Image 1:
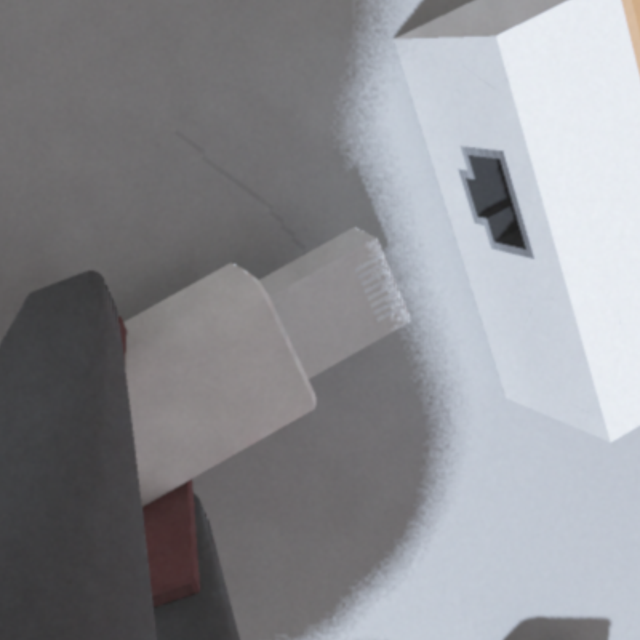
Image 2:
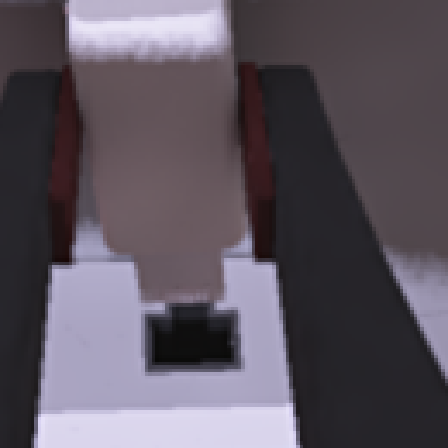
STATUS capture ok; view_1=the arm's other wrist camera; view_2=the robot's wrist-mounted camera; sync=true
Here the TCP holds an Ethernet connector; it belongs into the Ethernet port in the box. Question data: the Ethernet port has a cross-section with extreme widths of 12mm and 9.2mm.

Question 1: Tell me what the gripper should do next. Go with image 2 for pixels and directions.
Swing the Ethernet connector's rear end 4.5 degrees right and 6.2 degrees towards the camera, pivoting on its leading end. Shift the Ethernet connector 1 mm right. Then guide it straight in.
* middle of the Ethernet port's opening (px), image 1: x=497, y=201
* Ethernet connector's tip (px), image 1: x=383, y=273
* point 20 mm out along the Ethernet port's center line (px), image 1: x=361, y=273
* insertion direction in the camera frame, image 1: [0.87, -0.46, 0.20]
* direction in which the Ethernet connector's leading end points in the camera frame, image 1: [0.87, -0.49, 0.07]
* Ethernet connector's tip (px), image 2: x=183, y=282
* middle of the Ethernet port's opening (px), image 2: x=192, y=341
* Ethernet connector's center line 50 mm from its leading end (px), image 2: x=150, y=23
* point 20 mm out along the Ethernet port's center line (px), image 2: x=192, y=271
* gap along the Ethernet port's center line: 17 mm
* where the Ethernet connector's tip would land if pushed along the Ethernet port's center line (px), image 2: x=183, y=341
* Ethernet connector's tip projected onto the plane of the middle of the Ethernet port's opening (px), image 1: x=500, y=211

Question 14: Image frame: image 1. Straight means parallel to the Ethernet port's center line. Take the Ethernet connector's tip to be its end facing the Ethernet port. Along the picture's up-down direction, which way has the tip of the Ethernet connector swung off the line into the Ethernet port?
Upward

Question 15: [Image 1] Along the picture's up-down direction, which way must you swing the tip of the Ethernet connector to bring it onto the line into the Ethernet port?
Downward

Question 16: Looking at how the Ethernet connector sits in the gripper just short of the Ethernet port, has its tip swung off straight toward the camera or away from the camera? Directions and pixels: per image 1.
Its tip has swung 7.5° toward the camera.
